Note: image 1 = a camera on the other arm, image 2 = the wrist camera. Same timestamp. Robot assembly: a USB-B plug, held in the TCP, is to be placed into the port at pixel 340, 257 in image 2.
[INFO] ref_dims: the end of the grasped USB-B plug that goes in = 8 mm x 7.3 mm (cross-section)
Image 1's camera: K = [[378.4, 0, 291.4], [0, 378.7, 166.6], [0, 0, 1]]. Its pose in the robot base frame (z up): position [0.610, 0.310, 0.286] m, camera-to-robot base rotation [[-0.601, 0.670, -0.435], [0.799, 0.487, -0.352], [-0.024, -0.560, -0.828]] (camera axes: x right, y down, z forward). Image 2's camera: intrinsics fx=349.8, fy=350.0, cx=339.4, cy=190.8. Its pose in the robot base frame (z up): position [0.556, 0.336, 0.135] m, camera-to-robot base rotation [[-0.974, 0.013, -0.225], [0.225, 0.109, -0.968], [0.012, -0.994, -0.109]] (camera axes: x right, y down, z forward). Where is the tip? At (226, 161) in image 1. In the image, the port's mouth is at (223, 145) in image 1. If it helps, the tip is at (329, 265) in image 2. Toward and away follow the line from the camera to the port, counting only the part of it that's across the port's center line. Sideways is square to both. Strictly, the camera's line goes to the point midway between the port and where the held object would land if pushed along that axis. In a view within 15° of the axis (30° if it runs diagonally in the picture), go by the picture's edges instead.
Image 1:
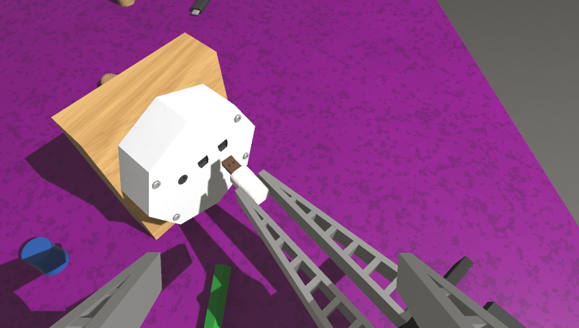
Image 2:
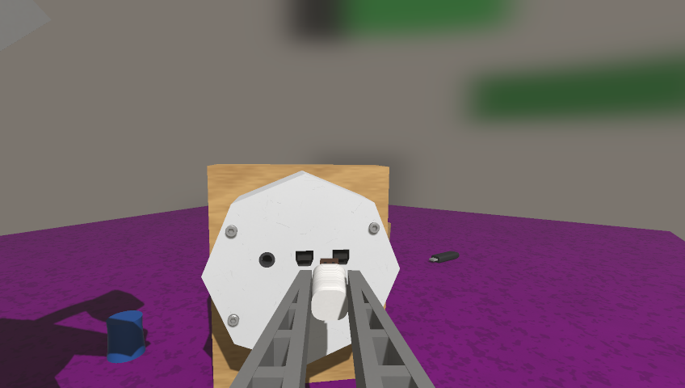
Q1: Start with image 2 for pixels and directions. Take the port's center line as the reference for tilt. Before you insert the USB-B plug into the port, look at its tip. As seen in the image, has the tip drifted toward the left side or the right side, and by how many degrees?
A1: The right side, 8 degrees
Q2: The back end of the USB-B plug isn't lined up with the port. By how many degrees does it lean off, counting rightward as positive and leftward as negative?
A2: -8°
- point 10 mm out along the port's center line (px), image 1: (233, 153)
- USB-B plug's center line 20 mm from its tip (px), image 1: (246, 181)
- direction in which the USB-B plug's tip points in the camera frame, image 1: [-0.67, -0.64, 0.37]
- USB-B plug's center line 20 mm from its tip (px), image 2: (329, 285)
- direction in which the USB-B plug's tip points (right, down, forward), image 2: [-0.04, -0.18, 0.98]
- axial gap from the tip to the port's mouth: 10.9 mm
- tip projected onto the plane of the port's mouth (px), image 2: (326, 258)
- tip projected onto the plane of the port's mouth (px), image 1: (215, 152)
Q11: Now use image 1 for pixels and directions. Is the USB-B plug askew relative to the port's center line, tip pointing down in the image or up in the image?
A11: up
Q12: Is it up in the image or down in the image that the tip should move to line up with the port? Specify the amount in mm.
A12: 6.7 mm up
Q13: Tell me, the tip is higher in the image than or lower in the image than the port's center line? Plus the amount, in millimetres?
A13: 6.7 mm lower
